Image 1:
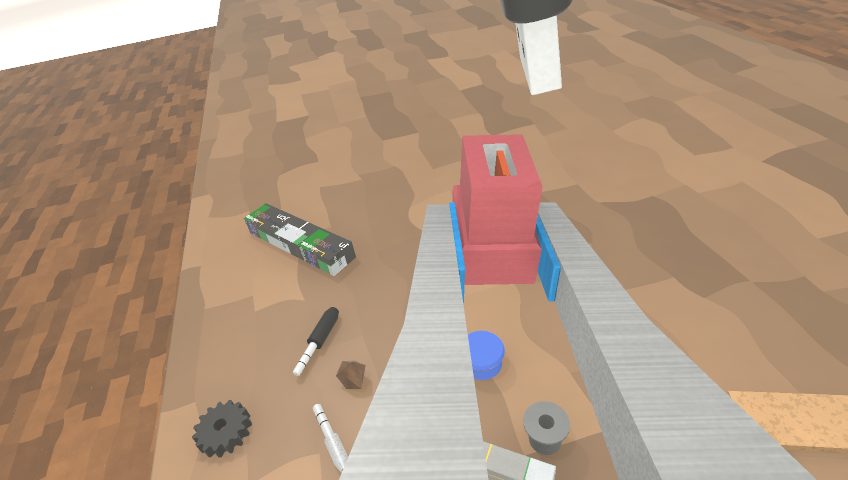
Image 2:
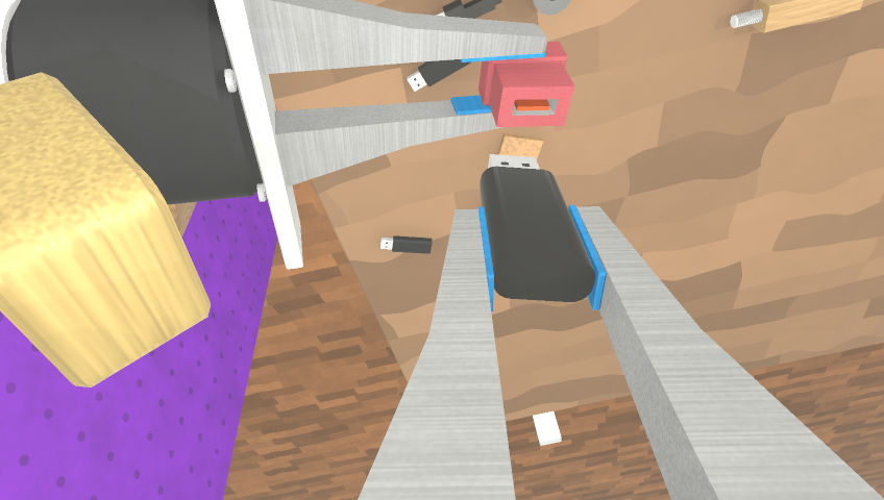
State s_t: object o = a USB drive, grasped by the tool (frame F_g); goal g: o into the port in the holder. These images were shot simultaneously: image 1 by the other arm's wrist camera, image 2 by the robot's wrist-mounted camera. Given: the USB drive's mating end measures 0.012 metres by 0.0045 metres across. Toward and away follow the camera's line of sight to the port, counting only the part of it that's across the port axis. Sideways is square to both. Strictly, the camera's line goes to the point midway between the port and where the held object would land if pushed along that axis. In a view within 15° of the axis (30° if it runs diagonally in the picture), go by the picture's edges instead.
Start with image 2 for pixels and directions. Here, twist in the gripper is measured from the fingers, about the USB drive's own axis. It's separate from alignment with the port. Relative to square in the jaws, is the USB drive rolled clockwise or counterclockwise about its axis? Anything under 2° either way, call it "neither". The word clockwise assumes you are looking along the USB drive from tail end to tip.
Clockwise

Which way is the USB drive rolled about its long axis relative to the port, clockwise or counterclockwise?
Clockwise

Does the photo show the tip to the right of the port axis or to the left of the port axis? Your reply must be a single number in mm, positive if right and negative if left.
-11.0

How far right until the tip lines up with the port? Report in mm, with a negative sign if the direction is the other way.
+11.0

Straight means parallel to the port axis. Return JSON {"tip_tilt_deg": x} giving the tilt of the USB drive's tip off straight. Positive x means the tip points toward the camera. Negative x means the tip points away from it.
{"tip_tilt_deg": -16.8}

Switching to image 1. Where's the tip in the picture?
(540, 72)

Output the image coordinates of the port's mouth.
(499, 158)

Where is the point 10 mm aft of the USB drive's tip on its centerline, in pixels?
(533, 8)

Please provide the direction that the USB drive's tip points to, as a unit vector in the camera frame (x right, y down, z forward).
[0.26, 0.66, 0.70]

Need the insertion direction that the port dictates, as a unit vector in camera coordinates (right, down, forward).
[0.01, 0.78, 0.63]

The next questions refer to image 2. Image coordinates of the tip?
(511, 163)

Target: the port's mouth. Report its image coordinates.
(534, 107)

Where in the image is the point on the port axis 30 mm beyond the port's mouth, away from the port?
(563, 175)

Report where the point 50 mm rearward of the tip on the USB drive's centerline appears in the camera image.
(542, 276)

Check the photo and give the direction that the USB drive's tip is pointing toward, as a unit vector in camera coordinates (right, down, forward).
[0.00, -0.55, 0.84]

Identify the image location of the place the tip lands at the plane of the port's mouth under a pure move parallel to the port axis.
(496, 116)

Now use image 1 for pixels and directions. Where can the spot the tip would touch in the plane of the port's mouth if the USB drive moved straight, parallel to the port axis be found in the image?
(523, 188)

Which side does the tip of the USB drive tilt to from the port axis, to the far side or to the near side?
Far side

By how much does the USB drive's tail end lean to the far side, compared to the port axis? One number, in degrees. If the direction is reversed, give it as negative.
-10.6
